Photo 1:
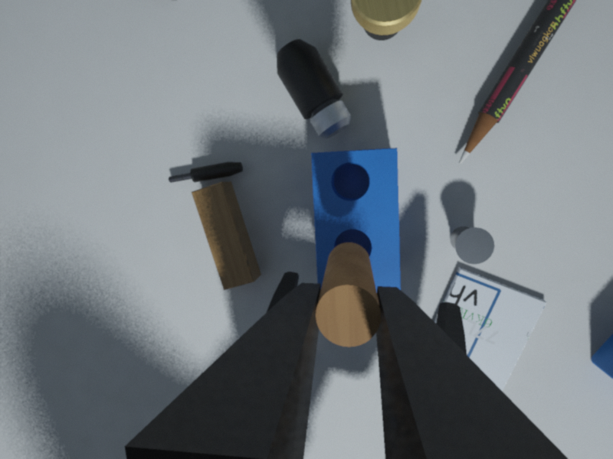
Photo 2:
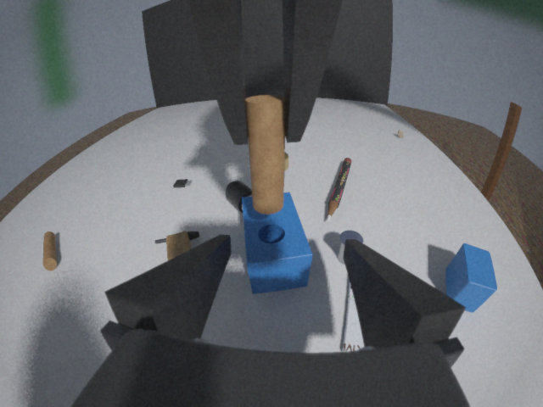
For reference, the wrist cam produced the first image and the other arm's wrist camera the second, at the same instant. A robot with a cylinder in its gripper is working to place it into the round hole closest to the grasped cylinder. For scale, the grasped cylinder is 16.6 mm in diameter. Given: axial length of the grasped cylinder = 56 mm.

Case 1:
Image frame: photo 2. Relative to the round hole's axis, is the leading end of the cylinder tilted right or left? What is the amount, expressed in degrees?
1° left
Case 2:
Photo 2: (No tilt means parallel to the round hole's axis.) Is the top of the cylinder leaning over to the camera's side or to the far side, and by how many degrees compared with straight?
To the camera's side, 2 degrees.
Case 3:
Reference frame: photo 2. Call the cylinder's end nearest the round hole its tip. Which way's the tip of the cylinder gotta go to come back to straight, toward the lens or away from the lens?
Toward
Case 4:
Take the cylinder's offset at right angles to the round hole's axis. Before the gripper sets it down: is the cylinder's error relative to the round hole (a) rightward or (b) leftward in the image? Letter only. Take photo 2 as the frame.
b
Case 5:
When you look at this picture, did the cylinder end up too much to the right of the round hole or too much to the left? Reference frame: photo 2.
left
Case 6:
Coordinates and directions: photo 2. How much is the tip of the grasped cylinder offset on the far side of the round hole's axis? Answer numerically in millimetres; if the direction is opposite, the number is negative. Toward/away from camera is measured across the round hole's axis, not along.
-2
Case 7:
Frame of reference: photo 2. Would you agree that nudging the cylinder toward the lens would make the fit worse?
Yes
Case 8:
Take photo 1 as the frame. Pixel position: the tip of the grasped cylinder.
(348, 263)
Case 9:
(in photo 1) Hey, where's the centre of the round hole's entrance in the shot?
(352, 247)
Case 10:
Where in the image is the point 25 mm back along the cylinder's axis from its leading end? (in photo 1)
(348, 281)
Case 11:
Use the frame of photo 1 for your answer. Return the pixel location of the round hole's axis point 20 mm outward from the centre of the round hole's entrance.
(351, 256)
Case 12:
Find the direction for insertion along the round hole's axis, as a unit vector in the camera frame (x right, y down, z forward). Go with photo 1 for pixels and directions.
[0.13, -0.13, 0.98]
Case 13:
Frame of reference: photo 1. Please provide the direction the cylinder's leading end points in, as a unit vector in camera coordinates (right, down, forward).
[0.11, -0.16, 0.98]
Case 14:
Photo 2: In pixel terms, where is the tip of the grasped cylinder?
(268, 204)
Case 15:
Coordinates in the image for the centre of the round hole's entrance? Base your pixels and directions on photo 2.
(271, 233)
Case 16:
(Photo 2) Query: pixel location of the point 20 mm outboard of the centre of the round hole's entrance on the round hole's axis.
(270, 208)
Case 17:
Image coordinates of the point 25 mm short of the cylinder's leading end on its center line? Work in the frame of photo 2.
(267, 163)
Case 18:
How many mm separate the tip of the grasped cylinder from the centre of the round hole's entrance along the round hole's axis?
24 mm
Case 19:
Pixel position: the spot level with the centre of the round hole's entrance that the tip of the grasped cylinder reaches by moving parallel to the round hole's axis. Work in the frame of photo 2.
(270, 235)
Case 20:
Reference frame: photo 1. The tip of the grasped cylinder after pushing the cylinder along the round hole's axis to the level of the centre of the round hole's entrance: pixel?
(350, 251)
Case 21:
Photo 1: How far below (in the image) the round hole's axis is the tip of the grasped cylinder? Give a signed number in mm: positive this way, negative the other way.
+2
